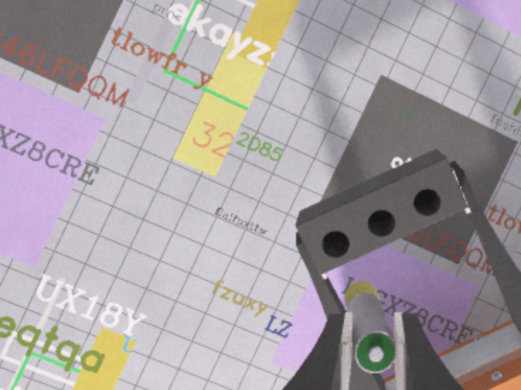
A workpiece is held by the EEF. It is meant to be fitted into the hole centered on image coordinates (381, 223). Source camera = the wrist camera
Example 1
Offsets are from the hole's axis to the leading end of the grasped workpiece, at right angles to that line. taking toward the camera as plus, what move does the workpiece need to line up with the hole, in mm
+5 mm
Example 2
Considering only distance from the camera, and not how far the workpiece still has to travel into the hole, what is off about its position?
It is too far from the camera
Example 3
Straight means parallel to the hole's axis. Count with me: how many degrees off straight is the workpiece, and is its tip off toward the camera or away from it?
3.4 degrees, away from the camera.
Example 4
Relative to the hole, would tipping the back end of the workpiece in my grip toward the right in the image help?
No
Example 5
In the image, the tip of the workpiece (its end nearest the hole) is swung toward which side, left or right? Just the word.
left
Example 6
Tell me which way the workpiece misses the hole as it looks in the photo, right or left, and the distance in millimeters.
Left, 11 millimeters
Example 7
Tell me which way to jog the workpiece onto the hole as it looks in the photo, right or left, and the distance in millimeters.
Right, 11 millimeters
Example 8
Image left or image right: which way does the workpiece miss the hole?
Image left
